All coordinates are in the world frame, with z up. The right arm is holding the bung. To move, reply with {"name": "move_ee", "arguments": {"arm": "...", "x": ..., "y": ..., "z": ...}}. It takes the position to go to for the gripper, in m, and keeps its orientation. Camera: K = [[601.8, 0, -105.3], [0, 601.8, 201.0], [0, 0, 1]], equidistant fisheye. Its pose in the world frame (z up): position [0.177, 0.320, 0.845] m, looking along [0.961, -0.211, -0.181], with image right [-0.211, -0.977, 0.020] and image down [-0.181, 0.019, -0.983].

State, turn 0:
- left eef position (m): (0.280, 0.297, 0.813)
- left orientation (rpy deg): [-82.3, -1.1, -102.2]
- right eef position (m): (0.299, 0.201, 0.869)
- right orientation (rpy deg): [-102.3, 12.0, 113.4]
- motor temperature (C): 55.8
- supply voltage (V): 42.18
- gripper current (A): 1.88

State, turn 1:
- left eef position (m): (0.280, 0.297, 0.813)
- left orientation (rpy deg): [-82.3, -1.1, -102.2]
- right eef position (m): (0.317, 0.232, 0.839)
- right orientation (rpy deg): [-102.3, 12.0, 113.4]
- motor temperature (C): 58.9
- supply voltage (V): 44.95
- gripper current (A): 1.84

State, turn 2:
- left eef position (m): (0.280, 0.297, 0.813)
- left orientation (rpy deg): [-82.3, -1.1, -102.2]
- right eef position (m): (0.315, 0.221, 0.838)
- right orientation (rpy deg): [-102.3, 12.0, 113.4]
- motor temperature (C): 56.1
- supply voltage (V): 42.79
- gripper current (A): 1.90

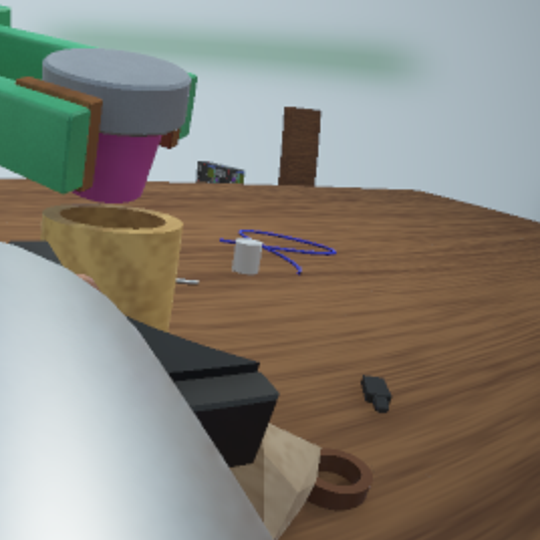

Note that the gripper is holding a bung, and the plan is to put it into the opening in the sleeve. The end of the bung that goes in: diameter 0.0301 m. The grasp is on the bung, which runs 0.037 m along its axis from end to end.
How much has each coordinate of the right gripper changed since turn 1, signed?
(-0.002, -0.011, -0.001)

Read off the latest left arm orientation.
[-82.3, -1.1, -102.2]

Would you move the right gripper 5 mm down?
{"name": "move_ee", "arguments": {"arm": "right", "x": 0.315, "y": 0.221, "z": 0.833}}
